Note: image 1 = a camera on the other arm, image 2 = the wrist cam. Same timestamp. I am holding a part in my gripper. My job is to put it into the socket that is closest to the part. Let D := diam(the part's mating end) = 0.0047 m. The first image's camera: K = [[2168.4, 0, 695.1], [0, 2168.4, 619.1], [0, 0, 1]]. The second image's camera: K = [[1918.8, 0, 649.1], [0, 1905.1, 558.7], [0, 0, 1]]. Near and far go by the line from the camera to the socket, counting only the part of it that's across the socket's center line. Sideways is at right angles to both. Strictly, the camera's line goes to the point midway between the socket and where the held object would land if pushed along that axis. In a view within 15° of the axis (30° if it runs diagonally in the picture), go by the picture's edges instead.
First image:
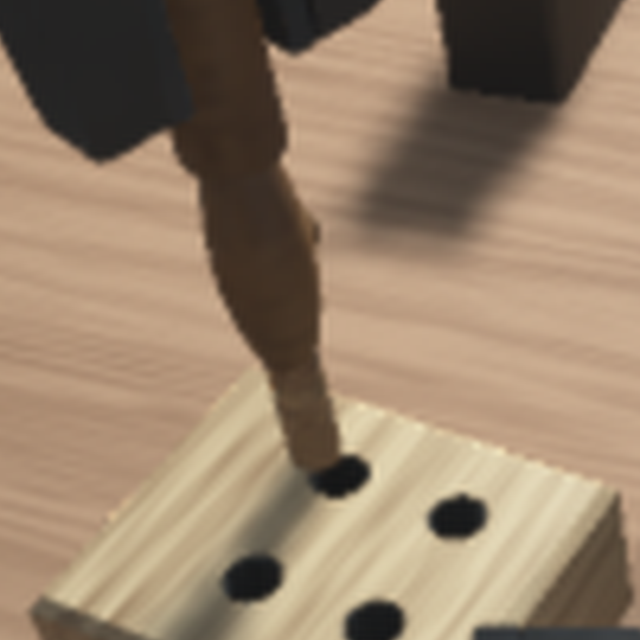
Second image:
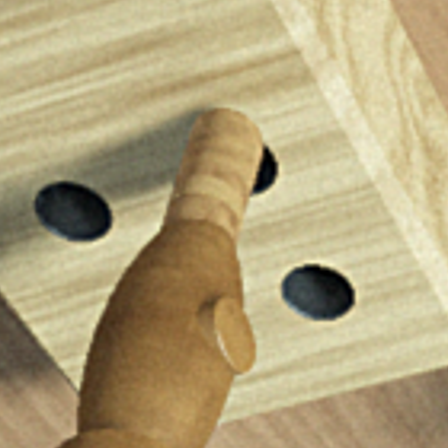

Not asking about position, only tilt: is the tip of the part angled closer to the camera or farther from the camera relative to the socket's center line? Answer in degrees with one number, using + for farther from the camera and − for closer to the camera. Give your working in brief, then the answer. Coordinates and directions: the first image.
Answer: If it were straight, the part would be seen about 47° from end-on
It's seen about 47° from end-on
Its tail end leans 47 - 47 = 0°
So: 0
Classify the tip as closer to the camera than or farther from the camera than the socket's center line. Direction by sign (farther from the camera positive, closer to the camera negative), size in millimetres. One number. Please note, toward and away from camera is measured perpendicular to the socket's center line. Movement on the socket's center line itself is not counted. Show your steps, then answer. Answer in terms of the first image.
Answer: The first image: tip at x=316, y=452, socket at x=339, y=475
The second image: tip at x=228, y=136, socket at x=238, y=164
Let g be the gap along the axis, d the offset away from the first image's camera, and s the offset to the right in the first image
s ≈ -1.4 mm
In the first image it looks 2.5 mm out along the axis: 0.72 g + 0.7 d = 2.5
In the second image it looks -1.6 mm out along the axis: 0.62 g - 0.78 d + 0.07 s = -1.6
Solving: g = 0.9 mm, d = 2.6 mm
So: 2.6
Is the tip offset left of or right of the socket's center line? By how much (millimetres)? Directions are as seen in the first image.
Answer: Left, 1.4 mm
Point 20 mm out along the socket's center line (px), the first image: x=292, y=298
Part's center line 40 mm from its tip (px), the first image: x=208, y=58
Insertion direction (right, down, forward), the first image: [0.06, 0.65, 0.76]
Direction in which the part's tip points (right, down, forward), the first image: [0.06, 0.65, 0.76]
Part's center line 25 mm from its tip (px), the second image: x=152, y=393
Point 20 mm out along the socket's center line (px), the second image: x=182, y=362
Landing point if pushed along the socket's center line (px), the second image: x=230, y=128
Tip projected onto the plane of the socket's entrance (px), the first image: x=318, y=459
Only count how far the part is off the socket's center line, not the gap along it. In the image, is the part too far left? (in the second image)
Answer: Yes
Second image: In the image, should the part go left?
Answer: No
